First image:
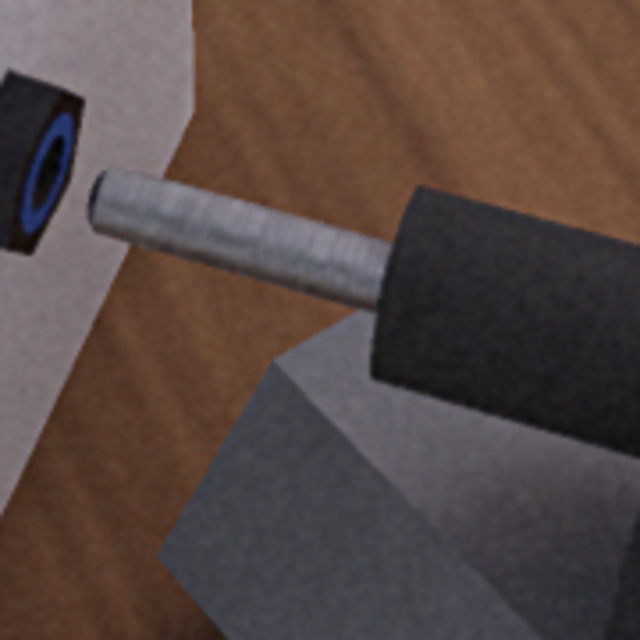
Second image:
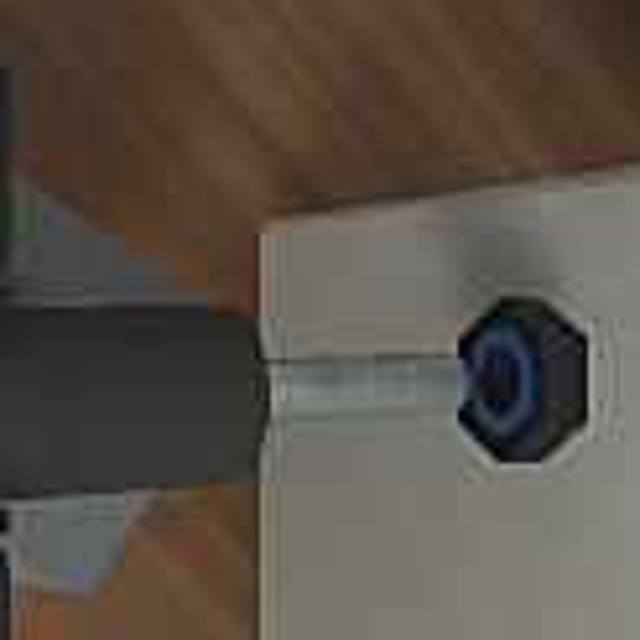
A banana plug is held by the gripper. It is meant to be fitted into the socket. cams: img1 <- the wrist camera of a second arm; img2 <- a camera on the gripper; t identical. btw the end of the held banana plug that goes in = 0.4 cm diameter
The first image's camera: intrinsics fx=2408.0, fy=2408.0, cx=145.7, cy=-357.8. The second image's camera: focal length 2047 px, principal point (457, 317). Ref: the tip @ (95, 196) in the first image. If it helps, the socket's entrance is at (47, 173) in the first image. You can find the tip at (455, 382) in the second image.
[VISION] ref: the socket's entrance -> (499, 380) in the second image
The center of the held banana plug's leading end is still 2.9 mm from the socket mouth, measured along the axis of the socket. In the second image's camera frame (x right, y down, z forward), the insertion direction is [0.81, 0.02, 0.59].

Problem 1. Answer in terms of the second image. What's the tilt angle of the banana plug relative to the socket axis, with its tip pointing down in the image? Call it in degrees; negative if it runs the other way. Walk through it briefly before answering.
Tip at (455, 382)
30 mm back along its center line: (40, 402)
If it were straight, that would be at (30, 380)
The difference has a component of 22.3 px down in the image
At about 17.62 px/mm, that's 22.3 / 17.62 = 1.3 mm
Its tail end leans asin(1.3 / 30) = 2° that way, so its tip points up in the image
Answer: -2
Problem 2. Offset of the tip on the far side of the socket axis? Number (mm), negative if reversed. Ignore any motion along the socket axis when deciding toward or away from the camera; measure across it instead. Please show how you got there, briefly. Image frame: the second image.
The second image: tip at (455, 382), socket at (499, 380)
The first image: tip at (95, 196), socket at (47, 173)
Let g be the gap along the axis, d the offset away from the second image's camera, and s the offset downward in the second image
s ≈ 0.2 mm
In the second image it looks 2.9 mm out along the axis: 0.8 g + 0.61 d = 2.9
In the first image it looks 0.4 mm across the axis (down is positive): 0.51 d - 0.86 s = 0.4
Solving: g = 2.8 mm, d = 1.1 mm
Answer: +1.1
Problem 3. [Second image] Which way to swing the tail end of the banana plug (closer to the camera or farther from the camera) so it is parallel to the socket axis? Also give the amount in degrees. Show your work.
If it were straight, the banana plug would be seen about 54° from end-on
It's seen about 52° from end-on
Its tail end leans 54 - 52 = 2° closer to the camera, so its tip points farther from the camera
Answer: farther, 2°
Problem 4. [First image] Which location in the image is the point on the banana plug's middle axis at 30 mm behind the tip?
(611, 342)
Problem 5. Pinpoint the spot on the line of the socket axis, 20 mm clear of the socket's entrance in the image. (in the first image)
(377, 288)
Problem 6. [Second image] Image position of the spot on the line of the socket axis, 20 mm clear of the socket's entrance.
(236, 379)
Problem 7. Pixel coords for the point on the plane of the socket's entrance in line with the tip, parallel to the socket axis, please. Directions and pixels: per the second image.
(491, 382)
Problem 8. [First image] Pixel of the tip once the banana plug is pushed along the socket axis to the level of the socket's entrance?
(49, 180)
